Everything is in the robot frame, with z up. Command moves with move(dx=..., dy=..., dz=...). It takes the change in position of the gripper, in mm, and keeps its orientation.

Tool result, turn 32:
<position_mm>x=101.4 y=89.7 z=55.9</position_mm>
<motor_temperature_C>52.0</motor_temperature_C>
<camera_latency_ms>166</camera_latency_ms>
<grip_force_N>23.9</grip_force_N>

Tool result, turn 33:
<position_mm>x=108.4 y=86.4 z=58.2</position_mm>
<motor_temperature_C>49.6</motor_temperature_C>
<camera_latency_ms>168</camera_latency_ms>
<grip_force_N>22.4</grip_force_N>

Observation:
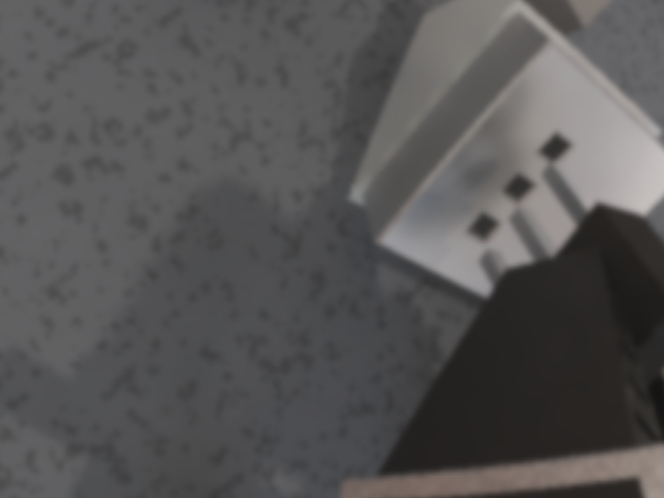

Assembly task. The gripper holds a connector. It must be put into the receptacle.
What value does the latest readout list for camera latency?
168 ms

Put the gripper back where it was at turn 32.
move(dx=-7.0, dy=3.3, dz=-2.3)
